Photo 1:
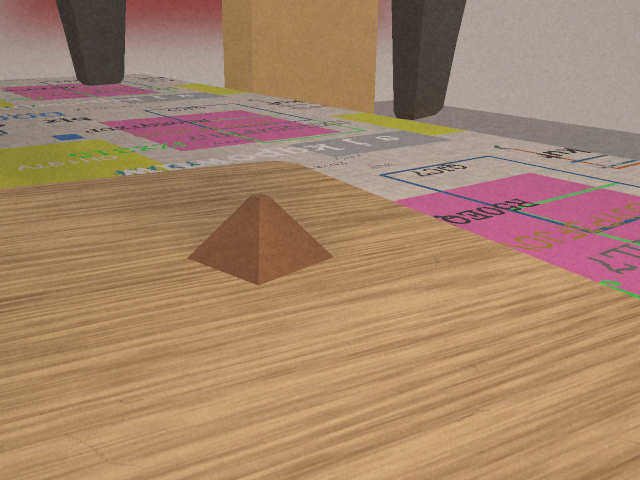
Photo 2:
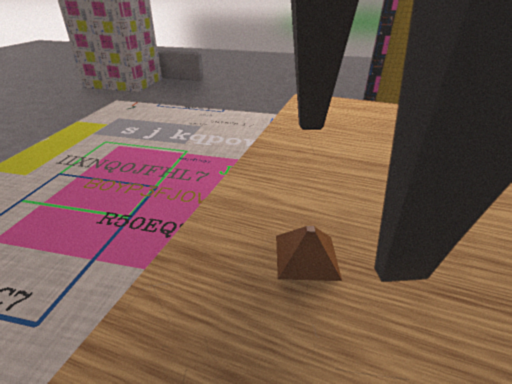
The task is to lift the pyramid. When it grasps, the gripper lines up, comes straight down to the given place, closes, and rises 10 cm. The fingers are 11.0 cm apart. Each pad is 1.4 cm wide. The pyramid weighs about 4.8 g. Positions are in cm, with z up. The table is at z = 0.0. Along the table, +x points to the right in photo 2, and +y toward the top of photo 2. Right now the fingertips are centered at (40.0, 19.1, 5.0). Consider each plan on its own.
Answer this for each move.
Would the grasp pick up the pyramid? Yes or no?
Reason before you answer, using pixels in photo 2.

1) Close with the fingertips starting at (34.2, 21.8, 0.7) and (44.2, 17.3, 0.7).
Open fingertips: (222, 213) and (420, 273)
Their height above the table: 0.7 cm
Way in: clear.
The fingers overlap it by 1.3 cm from their tips.
They meet a corner or a slope.
That's too steep for friction to hold.
Answer: No

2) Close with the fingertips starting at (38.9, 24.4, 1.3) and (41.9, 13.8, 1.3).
Open fingertips: (296, 184) and (405, 333)
Their height above the table: 1.3 cm
Way in: clear.
The fingers overlap it by 0.2 cm from their tips.
They meet a corner or a slope.
That's too steep for friction to hold.
Answer: No
